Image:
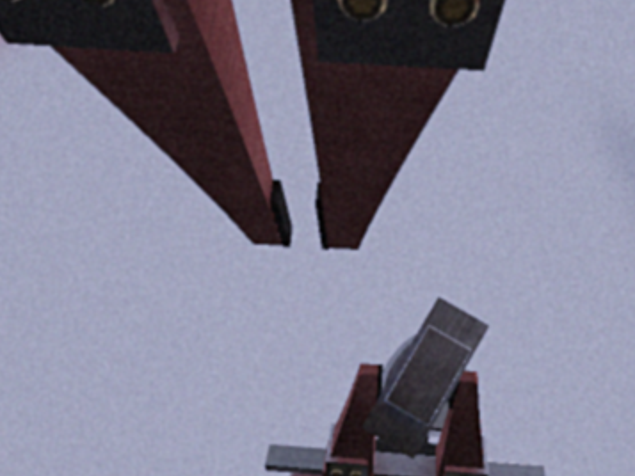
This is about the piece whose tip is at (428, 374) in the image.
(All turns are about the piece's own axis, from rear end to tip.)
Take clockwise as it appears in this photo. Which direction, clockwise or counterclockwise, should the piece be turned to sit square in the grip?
counterclockwise
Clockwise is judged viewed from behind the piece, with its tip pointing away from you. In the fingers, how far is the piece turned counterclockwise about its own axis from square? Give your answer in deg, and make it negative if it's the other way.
27
